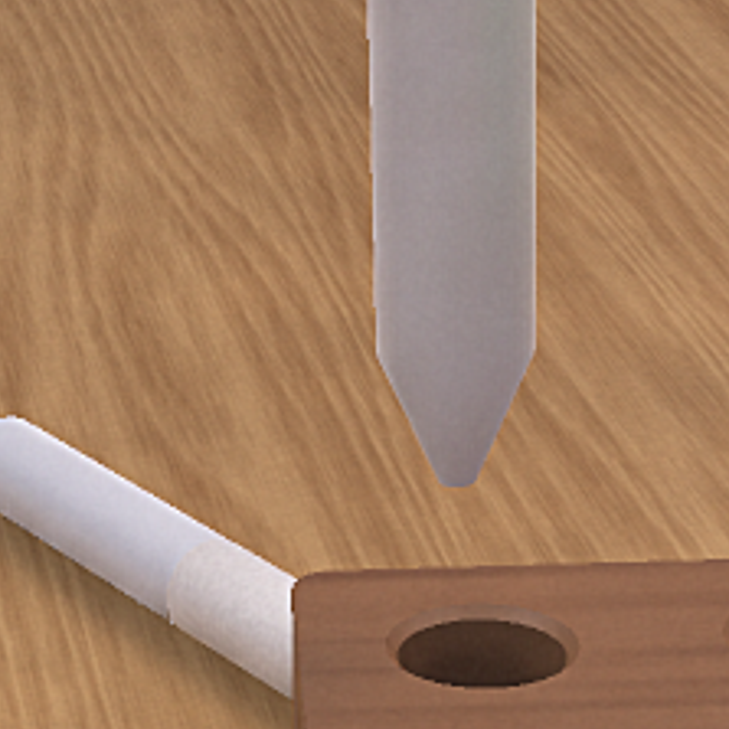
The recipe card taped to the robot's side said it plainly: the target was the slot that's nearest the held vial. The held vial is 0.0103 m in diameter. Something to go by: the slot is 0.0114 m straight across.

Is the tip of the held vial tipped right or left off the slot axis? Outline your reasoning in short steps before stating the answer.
Tip at [457, 479]
20 mm back along its center line: [453, 190]
If it were straight, that would be at [462, 188]
The difference has a component of 8.5 px left
At about 15.89 px/mm, that's 8.5 / 15.89 = 0.5 mm
Its tail end leans asin(0.5 / 20) = 1° that way, so its tip points right
So: right

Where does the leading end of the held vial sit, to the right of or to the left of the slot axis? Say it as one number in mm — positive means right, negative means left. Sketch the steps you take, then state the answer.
Tip at [457, 479], slot at [482, 644]
Gap along the axis ≈ 11.7 mm
Pushed straight in, it lands at [454, 638]
Its miss has a component of 27.9 px left
Scale that way ≈ 14.88 px/mm
Offset = 27.9 / 14.88 = 1.9 mm
So: -1.9

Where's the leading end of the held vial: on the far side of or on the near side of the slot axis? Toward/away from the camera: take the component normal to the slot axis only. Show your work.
Tip at [457, 479], slot at [482, 644]
Gap along the axis ≈ 11.7 mm
Pushed straight in, it lands at [454, 638]
Its miss has a component of 5.7 px to the far side
Scale that way ≈ 6.47 px/mm
Offset = 5.7 / 6.47 = 0.9 mm
So: far side
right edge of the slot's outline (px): [567, 646]
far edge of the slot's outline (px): [482, 608]
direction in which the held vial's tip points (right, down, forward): [0.07, 0.87, 0.49]
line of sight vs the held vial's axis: 66°
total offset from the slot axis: 2.1 mm
